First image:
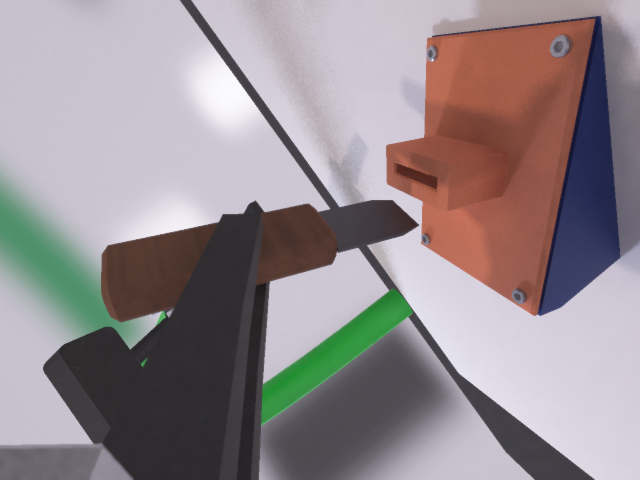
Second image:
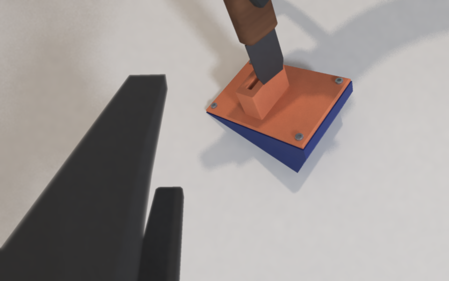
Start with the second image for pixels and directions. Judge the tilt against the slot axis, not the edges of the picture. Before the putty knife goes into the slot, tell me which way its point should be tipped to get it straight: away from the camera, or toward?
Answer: Away
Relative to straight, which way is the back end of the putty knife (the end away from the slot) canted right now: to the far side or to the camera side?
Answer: Far side
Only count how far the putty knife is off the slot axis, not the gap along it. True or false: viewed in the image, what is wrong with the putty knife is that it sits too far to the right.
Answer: True
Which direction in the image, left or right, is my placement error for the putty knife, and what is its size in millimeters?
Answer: Right, 8.8 mm
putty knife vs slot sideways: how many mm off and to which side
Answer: 8.8 mm, right
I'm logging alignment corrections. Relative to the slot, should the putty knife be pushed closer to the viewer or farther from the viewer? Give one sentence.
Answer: It should be pushed farther from the viewer.
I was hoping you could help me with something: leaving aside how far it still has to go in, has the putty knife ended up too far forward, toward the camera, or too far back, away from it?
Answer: forward
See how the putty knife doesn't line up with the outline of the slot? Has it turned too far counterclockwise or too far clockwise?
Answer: clockwise
